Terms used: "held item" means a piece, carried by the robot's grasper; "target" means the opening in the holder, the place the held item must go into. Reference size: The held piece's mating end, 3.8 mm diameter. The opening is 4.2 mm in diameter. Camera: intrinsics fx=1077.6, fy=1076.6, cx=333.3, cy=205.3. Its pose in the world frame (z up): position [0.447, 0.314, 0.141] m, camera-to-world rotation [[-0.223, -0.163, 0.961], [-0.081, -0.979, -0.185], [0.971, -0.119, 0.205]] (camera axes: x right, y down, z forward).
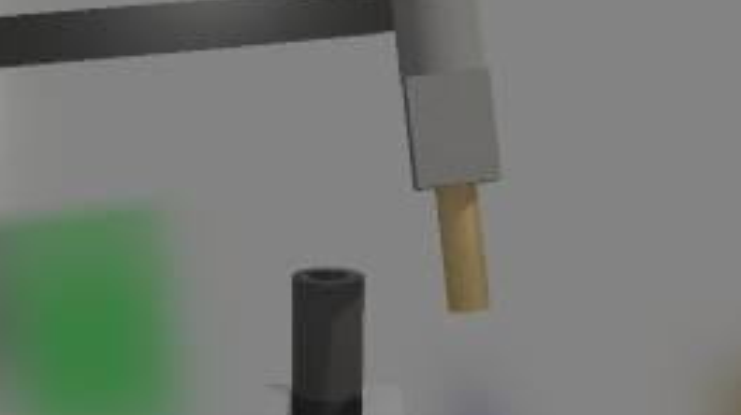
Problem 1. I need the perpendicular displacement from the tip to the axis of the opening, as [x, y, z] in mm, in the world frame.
[17.8, 0.8, -9.0]
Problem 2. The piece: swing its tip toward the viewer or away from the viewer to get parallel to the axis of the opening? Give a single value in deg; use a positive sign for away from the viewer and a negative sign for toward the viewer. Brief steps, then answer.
If it were straight, the piece would be seen about 75° from end-on
It's seen about 85° from end-on
Its tail end leans 85 - 75 = 10° away from the viewer, so its tip points toward the viewer
Answer: 10
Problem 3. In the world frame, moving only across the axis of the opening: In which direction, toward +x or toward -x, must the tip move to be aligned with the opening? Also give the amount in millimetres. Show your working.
Move to the right ≈ -13.6 mm, along [-0.28, -0.09, 0.96]
Move away from the viewer ≈ 14.6 mm, along [0.96, -0.02, 0.28]
x: -13.6 × -0.28 + 14.6 × 0.96 = 17.8 mm
Answer: +x, 17.8 mm
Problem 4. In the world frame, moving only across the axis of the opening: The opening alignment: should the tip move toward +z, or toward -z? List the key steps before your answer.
Move to the right ≈ -13.6 mm, along [-0.28, -0.09, 0.96]
Move away from the viewer ≈ 14.6 mm, along [0.96, -0.02, 0.28]
z: -13.6 × 0.96 + 14.6 × 0.28 = -9.0 mm
Answer: -z
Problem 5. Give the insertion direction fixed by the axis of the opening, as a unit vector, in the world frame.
[0.00, -1.00, -0.09]
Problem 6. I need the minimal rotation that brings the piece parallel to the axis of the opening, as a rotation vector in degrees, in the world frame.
[4, -1, 12]
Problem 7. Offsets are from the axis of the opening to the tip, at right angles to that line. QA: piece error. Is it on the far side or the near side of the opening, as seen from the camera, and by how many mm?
Near side, 14.6 mm
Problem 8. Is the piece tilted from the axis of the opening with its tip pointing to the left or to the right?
right
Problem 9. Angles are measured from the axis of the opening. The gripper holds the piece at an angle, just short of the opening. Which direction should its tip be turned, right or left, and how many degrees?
Left, 7 degrees
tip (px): (469, 309)
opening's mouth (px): (328, 275)
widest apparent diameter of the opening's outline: 40 px
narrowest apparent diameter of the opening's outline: 9 px
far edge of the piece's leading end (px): (468, 308)
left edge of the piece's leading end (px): (448, 312)
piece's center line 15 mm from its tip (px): (451, 143)
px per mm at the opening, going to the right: 9.6
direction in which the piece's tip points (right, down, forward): [0.11, 0.99, -0.01]
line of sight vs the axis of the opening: 77 degrees
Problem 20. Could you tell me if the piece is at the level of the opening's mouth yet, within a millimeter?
yes
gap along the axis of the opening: 0.5 mm
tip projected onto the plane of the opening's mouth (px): (469, 315)
